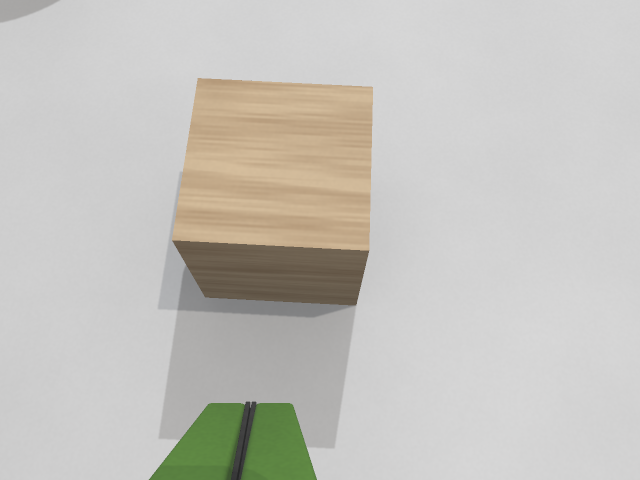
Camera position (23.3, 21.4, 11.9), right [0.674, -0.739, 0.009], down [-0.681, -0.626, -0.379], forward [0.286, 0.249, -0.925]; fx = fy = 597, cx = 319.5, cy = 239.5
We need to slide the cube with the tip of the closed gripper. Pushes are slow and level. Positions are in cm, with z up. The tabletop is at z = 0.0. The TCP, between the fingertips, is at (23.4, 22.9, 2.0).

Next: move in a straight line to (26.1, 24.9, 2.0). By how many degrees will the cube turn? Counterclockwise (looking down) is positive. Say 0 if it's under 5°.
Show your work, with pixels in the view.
The push goes from (251, 414) to (274, 222).
In the view, it goes mostly up.
The center of mass is at (282, 200). Projected to the push's height, it's at (281, 189).
The push's line passes through the center of mass.
Pushing up, through the center of mass, slides it with almost no turn.
Answer: 0
